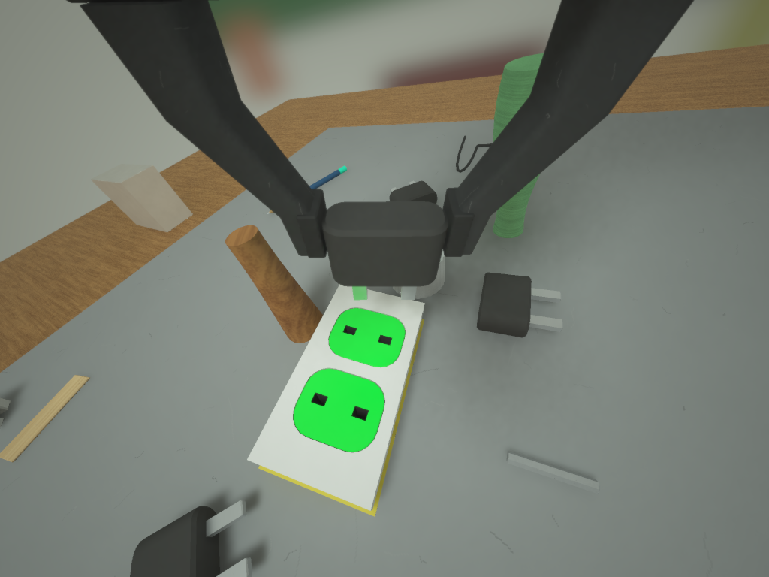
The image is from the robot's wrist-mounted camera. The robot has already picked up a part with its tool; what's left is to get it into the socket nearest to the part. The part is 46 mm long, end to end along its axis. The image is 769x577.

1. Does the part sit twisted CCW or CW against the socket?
It sits twisted 17° CCW.

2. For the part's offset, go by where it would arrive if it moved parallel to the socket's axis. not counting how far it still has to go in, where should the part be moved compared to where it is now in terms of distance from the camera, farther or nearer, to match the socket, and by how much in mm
farther, 2.9 mm

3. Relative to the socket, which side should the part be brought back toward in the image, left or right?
Left

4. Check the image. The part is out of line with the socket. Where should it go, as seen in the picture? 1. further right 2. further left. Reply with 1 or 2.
2

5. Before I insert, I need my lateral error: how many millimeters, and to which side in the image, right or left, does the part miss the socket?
9.9 mm, right
